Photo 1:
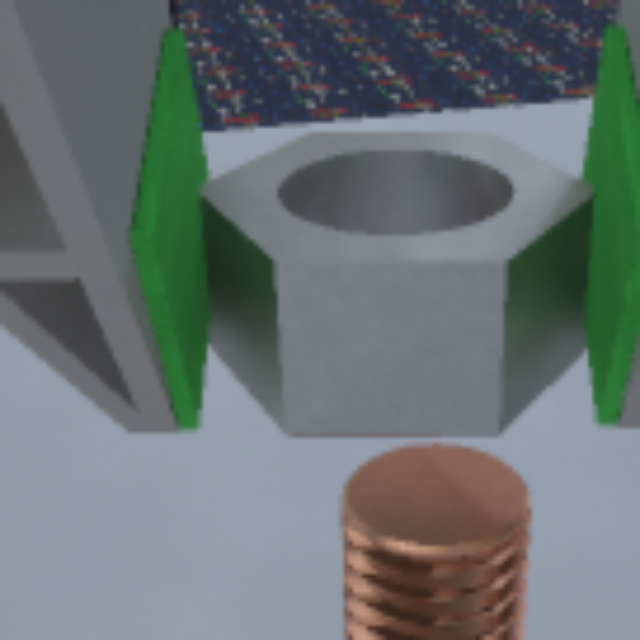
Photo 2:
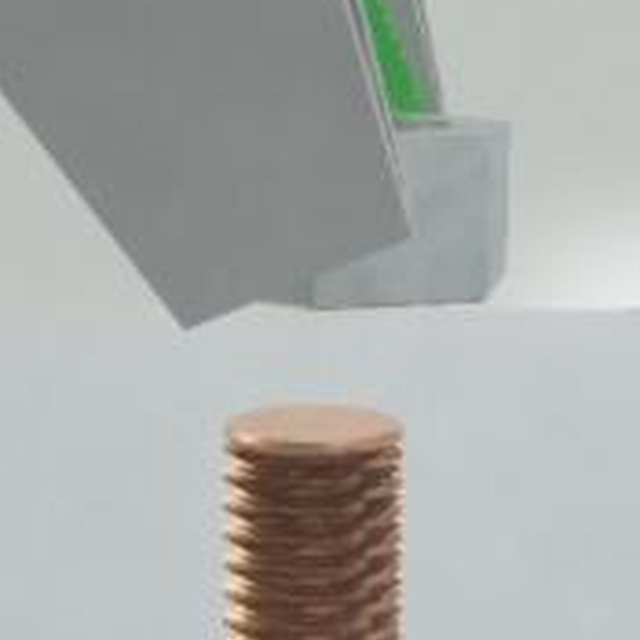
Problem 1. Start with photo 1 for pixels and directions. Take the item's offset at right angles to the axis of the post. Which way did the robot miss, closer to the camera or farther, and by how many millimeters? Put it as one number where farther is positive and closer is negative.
+1.8 mm
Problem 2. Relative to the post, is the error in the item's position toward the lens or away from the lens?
Away from the lens
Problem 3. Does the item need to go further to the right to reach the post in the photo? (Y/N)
Y
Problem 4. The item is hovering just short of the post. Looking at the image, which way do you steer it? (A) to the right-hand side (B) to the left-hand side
A
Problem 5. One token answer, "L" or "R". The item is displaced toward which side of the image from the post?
L
